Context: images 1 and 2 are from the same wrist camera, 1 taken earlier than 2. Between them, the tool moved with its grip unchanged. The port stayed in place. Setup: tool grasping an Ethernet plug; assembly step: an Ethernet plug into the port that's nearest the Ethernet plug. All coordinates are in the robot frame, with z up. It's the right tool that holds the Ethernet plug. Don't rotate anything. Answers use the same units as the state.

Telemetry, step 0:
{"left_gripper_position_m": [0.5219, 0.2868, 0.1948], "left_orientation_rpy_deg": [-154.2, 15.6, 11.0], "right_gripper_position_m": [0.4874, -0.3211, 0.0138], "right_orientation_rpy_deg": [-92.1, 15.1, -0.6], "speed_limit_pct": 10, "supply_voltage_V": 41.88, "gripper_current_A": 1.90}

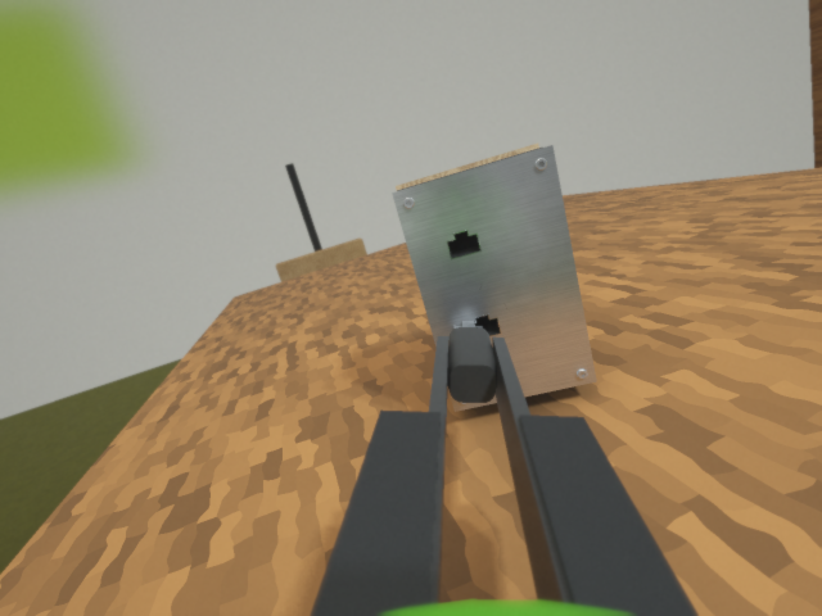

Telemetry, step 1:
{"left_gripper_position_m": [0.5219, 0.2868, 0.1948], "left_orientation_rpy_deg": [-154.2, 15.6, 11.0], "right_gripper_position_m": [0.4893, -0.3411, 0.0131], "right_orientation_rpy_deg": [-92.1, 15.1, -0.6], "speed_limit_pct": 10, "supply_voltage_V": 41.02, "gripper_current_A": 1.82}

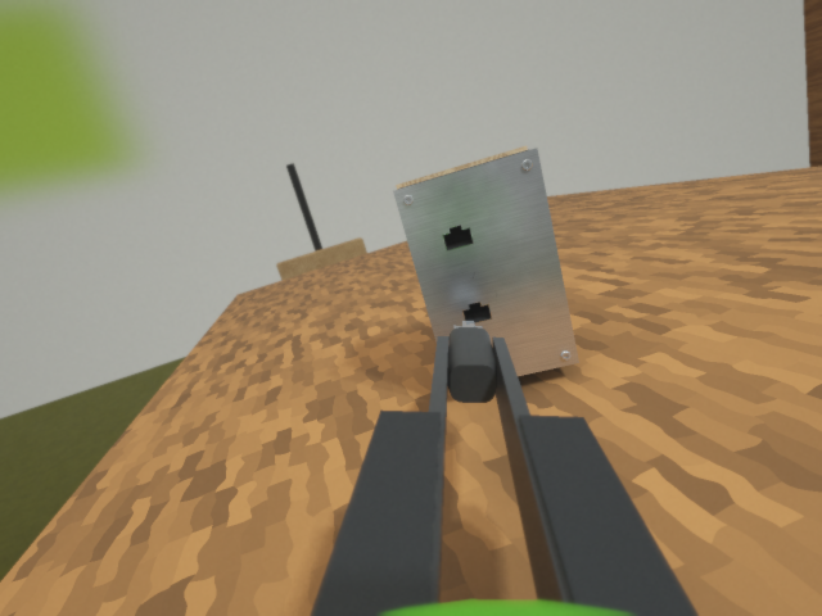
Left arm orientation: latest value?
[-154.2, 15.6, 11.0]

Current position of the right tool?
[0.4893, -0.3411, 0.0131]
